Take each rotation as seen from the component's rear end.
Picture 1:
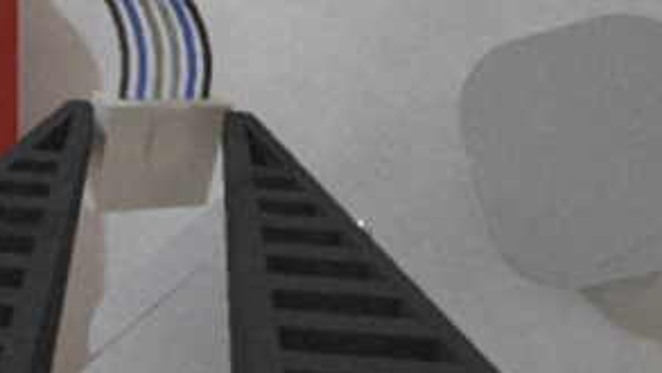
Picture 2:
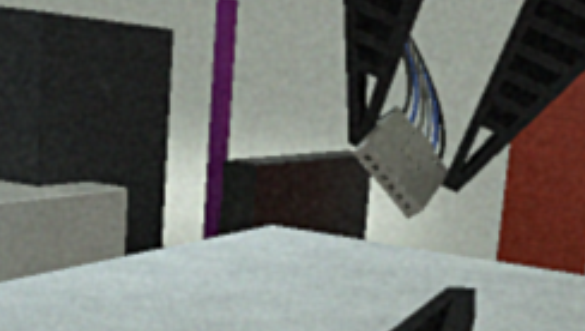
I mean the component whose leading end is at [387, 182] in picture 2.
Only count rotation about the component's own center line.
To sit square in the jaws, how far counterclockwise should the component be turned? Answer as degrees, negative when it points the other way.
-28.8
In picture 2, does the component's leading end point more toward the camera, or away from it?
Toward
